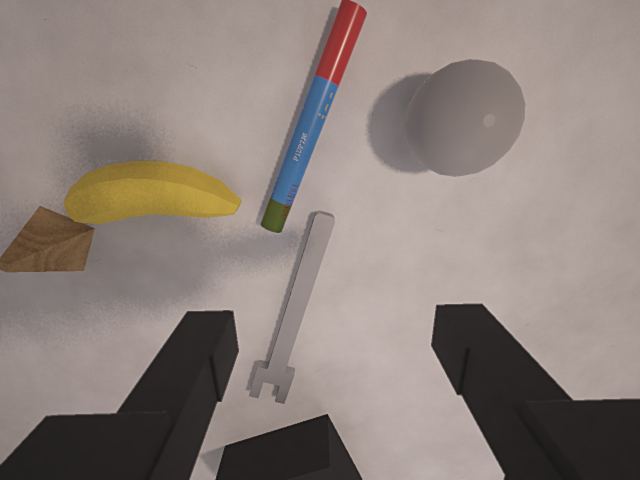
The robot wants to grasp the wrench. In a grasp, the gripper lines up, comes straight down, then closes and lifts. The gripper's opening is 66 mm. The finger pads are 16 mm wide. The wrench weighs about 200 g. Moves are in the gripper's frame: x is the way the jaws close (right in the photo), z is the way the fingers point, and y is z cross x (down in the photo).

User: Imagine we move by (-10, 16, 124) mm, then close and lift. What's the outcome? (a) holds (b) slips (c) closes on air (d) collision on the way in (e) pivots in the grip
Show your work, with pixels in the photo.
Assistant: Open fingertips: (266, 244) and (356, 242)
Their height above the table: 5 mm
Way in: clear.
The fingers overlap it by 4 mm from their tips.
Width at the pads: 19 mm
Once gripped, the pads press on it head-on.
Weight: about 200 g
Center of mass: (290, 323), 74 mm horizontally from the middle of where it's gripped
The pads can hold that.
Answer: a

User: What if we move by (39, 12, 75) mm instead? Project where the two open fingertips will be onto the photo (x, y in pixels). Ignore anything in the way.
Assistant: (337, 266) and (450, 263)

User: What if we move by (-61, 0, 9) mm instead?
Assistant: (75, 319) and (257, 314)
